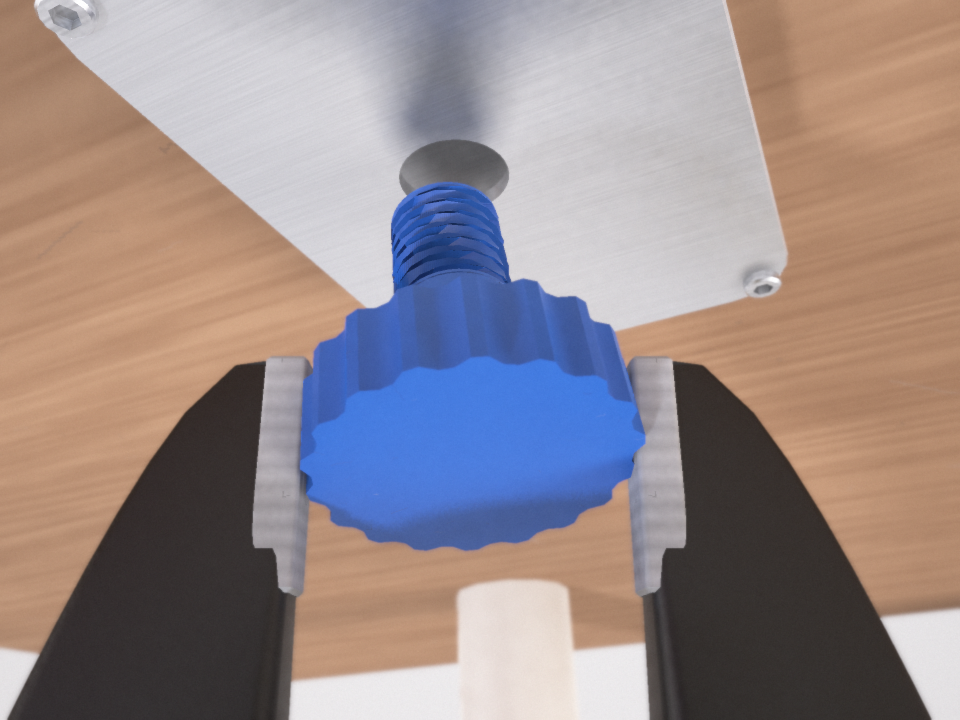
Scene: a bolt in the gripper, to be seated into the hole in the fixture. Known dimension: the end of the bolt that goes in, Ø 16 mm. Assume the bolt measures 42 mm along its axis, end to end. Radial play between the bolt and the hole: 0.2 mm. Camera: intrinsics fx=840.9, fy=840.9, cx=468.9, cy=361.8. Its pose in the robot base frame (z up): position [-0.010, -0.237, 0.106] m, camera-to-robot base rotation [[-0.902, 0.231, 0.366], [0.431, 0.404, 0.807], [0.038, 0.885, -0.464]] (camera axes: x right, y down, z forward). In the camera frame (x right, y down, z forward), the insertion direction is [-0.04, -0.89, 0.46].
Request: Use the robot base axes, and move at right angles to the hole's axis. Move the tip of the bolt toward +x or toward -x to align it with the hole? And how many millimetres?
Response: -x, 1.5 mm

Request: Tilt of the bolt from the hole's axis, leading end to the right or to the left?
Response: Left

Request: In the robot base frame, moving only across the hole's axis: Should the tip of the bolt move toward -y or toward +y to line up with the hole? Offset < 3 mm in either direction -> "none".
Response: none

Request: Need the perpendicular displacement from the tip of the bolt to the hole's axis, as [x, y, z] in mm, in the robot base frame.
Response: [-1.5, 0.6, 0.0]

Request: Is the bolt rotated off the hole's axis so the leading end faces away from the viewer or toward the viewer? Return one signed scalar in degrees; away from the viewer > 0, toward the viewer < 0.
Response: 13

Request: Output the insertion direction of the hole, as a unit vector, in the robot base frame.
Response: [0.00, 0.00, -1.00]

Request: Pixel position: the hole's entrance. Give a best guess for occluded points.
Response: (454, 178)

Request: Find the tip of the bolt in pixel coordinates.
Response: (444, 223)

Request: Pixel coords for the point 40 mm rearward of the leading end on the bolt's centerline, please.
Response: (473, 454)

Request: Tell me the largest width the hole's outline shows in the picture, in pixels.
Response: 110 px

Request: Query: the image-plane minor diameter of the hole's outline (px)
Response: 72 px

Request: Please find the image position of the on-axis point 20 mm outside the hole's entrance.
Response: (458, 292)

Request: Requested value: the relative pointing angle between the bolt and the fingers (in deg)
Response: 21 deg

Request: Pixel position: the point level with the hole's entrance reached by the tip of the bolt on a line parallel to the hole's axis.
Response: (443, 178)
